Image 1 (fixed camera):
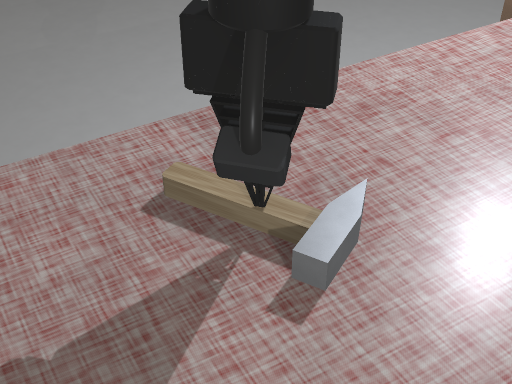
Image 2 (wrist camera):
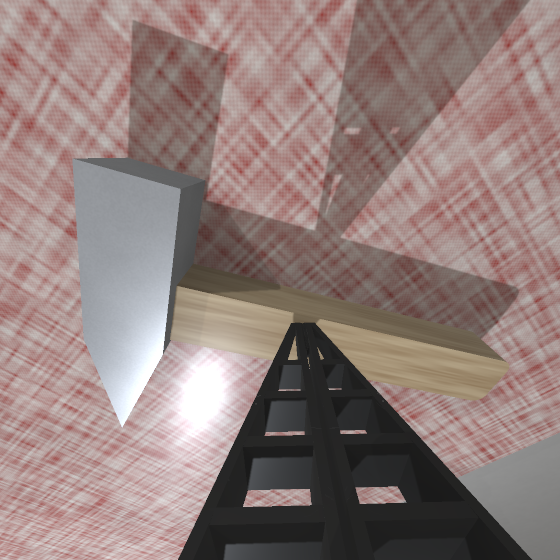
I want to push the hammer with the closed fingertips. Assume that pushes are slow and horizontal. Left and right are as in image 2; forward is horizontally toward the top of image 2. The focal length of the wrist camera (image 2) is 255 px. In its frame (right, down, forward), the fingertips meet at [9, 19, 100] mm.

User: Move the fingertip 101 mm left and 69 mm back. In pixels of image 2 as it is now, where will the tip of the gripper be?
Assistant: [96, 442]

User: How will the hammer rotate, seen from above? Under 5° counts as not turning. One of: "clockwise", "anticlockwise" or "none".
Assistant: none

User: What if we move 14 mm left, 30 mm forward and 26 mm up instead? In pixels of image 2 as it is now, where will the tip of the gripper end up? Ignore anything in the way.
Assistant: [259, 293]

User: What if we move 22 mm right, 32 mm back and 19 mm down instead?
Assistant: [340, 354]

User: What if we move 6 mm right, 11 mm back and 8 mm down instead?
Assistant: [312, 336]

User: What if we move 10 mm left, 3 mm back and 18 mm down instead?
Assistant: [276, 308]
